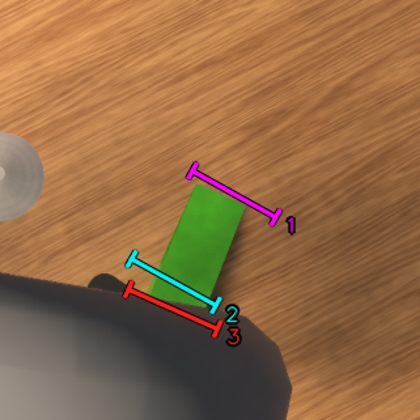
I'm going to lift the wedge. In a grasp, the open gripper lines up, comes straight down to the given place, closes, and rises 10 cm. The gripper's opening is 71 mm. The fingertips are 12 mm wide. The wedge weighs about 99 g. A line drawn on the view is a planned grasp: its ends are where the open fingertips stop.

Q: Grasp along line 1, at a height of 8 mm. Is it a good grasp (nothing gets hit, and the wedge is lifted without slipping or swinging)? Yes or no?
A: No
